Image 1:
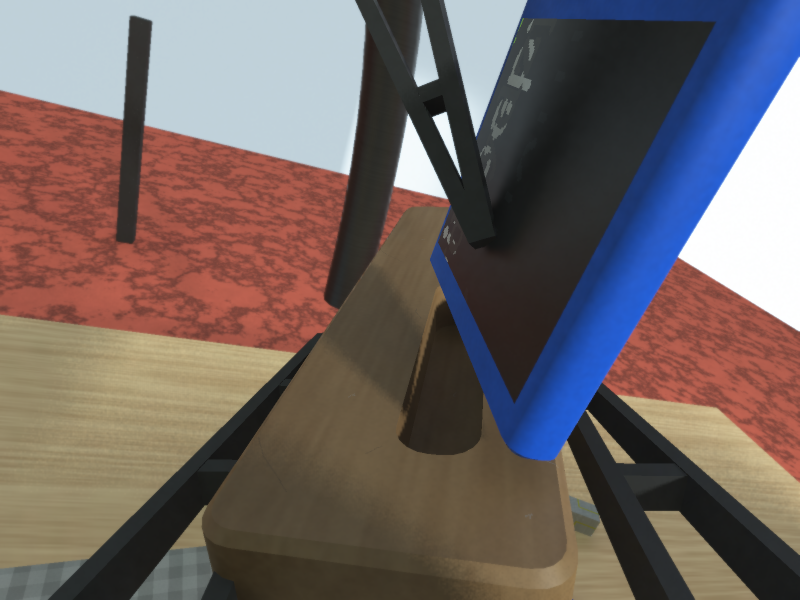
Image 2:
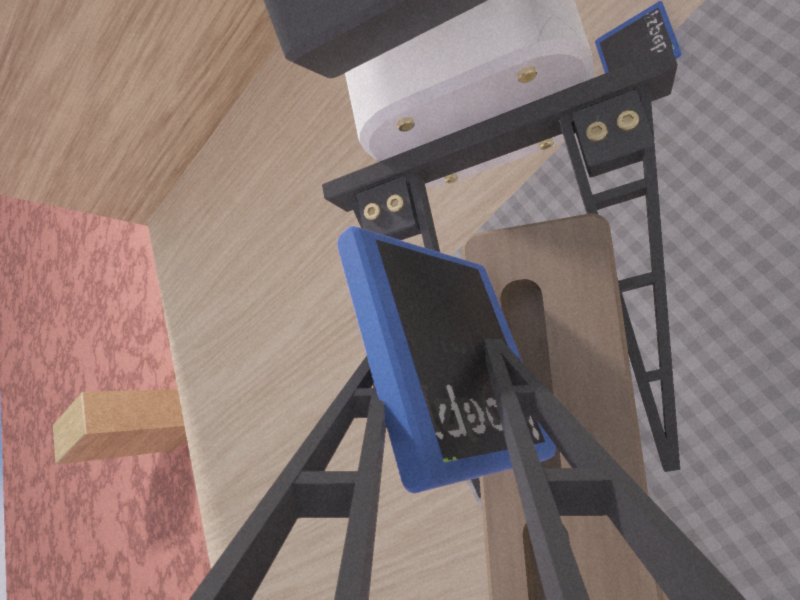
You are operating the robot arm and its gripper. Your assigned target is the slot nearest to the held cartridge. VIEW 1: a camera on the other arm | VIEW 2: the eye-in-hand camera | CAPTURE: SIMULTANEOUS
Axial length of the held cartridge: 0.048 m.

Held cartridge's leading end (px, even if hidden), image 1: (474, 335)
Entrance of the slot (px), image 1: (452, 343)
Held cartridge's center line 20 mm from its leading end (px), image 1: (530, 212)
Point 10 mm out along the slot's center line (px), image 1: (454, 289)
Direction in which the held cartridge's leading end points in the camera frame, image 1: [-0.31, 0.85, 0.43]
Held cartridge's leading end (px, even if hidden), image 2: (508, 356)
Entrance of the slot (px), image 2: (530, 385)
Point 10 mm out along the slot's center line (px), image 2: (524, 384)
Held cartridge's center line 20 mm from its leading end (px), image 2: (462, 352)
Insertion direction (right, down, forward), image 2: [0.37, 0.18, 0.91]
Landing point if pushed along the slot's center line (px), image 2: (512, 357)
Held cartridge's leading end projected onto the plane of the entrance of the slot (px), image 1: (473, 368)
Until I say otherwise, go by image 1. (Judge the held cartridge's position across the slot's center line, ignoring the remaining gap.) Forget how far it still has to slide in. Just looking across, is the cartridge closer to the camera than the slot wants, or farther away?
closer
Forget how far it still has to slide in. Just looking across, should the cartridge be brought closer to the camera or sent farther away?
farther away
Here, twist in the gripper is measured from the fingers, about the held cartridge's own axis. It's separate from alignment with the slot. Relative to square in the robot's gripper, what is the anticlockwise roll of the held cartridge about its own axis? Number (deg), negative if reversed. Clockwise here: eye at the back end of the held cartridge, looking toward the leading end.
20
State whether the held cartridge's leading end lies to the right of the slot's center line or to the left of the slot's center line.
Right
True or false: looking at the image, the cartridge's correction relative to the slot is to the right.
False
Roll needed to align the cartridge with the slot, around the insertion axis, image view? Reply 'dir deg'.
cw 17
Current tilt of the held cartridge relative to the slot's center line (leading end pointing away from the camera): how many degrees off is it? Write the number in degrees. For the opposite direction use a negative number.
1
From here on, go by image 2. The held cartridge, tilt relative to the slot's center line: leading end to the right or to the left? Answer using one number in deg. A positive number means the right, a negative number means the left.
19
